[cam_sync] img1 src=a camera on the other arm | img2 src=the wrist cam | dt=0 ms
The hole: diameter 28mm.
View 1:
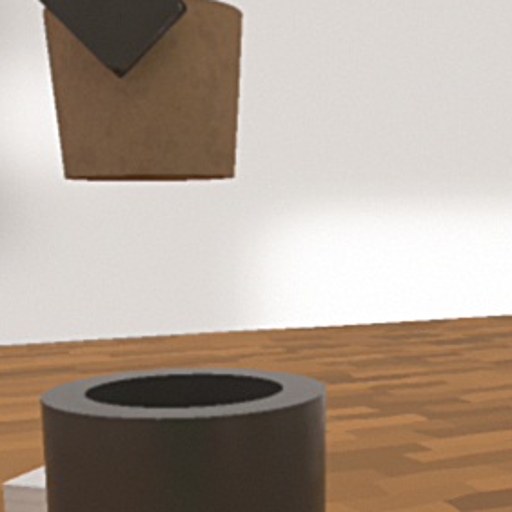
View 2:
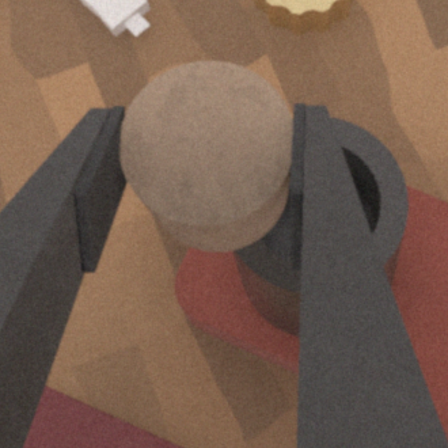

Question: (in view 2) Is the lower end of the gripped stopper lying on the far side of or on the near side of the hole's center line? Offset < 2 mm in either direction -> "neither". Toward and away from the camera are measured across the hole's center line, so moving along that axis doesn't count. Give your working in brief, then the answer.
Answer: View 2: bottom at (219, 184), hole at (315, 202)
View 1: bottom at (150, 178), hole at (184, 389)
Let g be the gap along the axis, d the offset away from view 2's camera, and s the offset to the right in view 2
s ≈ -18.3 mm
In view 2 it looks 3.9 mm out along the axis: 0.3 g + 0.95 d + 0.12 s = 3.9
In view 1 it looks 32.5 mm out along the axis: 0.98 g + 0.01 d - 0.17 s = 32.5
Solving: g = 30.0 mm, d = -3.1 mm
So: Near side
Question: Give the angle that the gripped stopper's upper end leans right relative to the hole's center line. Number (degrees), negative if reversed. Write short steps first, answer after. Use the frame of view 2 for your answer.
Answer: Bottom at (219, 184)
20 mm back along its center line: (209, 148)
If it were straight, that would be at (209, 148)
The difference has a component of 0.0 px left
At about 5.9 px/mm, that's 0.0 / 5.9 = 0.0 mm
Its upper end leans asin(0.0 / 20) = 0° that way
So: 0
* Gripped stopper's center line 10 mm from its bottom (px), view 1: (147, 110)
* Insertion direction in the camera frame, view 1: [0.01, 0.98, 0.19]
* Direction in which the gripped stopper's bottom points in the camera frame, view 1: [0.01, 0.98, 0.19]
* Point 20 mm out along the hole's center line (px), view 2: (314, 172)
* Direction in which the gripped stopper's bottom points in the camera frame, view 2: [0.00, 0.34, 0.94]
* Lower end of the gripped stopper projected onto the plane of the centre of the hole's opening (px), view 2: (232, 228)
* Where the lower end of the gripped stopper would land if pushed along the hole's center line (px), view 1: (158, 370)
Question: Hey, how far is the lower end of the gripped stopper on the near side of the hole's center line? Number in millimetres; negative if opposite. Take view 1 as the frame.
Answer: -18.1
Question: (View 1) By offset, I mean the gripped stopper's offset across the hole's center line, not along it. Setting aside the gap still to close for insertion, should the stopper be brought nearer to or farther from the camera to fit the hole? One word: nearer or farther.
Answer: nearer
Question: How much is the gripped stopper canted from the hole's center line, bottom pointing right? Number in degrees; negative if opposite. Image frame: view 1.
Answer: 0
